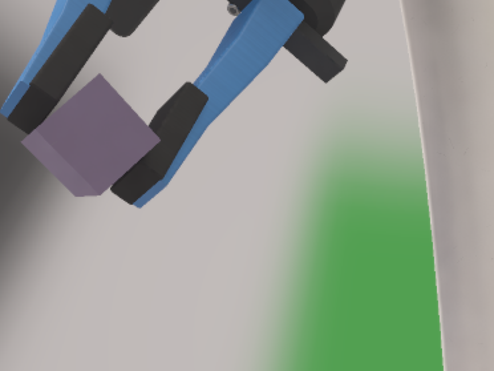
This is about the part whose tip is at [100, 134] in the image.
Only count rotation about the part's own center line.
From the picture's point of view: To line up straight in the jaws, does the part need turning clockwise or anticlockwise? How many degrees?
anticlockwise, 12°
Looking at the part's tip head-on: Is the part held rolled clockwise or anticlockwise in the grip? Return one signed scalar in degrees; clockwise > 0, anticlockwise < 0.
12
